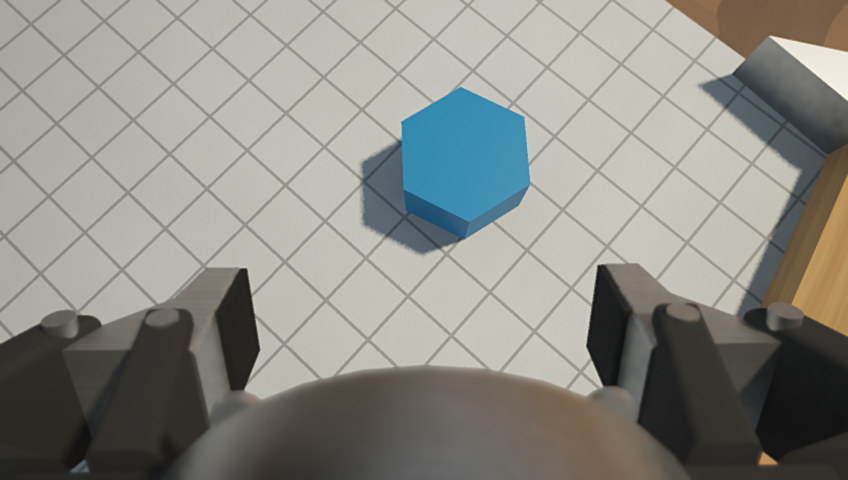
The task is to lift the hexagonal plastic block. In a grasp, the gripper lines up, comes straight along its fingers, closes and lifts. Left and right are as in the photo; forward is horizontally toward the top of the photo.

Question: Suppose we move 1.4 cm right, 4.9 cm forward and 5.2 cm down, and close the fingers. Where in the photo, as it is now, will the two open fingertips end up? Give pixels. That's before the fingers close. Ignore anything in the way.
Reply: (363, 164) and (577, 162)

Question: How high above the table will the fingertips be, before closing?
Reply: 2.0 cm

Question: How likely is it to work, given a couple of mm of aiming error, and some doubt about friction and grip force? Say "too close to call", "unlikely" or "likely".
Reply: likely
